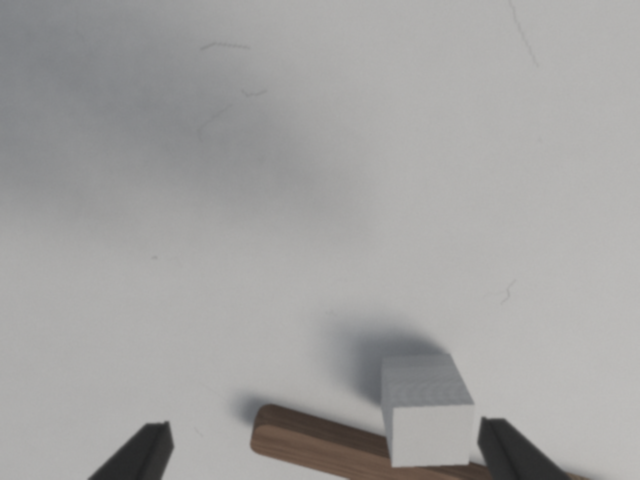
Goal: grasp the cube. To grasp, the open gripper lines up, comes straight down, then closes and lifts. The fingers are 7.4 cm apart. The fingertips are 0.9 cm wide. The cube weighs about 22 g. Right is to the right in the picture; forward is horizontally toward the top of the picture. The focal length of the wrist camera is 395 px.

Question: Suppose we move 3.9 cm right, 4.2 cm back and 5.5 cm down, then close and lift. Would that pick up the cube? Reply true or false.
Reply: true
